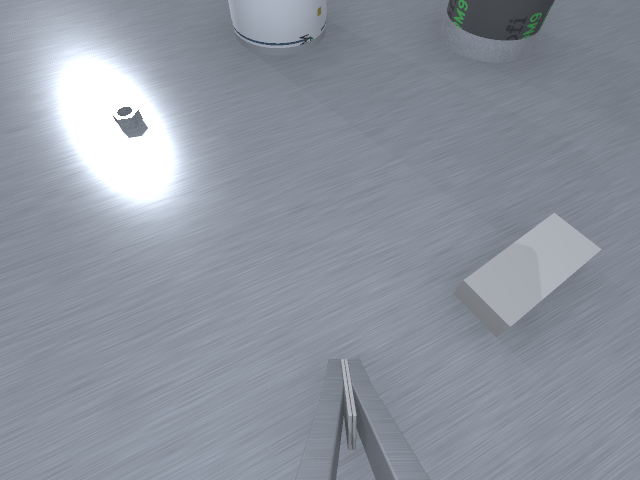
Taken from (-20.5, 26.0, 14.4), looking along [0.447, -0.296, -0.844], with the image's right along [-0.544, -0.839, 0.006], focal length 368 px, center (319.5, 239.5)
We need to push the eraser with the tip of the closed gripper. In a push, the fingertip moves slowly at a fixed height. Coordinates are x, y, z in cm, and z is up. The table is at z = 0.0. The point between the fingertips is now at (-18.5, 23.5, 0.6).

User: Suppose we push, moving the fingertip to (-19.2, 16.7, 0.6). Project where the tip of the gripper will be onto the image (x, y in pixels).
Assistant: (491, 294)

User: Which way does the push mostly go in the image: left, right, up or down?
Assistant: right

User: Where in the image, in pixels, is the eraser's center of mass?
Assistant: (526, 271)

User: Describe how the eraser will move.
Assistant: It slides along with almost no turn.
